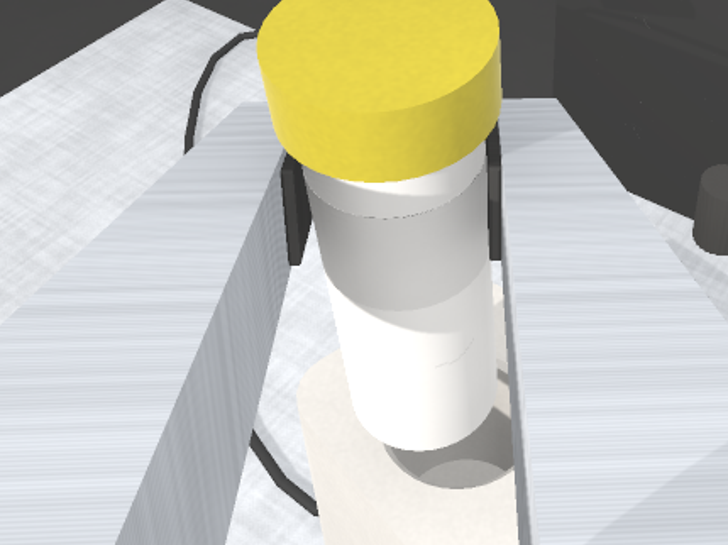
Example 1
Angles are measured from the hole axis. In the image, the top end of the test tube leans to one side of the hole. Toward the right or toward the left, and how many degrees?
Toward the left, 2°
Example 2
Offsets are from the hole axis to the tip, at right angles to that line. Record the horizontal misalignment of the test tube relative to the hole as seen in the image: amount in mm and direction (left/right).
4.5 mm left
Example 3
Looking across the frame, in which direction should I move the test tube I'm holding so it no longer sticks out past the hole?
To the right.
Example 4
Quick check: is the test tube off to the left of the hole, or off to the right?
It's off to the left.
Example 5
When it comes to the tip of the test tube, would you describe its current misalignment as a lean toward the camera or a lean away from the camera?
Away
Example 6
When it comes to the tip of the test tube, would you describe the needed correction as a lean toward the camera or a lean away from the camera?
Toward
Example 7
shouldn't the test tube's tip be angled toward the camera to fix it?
yes
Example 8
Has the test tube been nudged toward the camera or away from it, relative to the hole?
Toward it
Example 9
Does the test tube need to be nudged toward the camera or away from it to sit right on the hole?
Away from it
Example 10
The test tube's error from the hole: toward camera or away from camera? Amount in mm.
Toward camera, 1.4 mm.
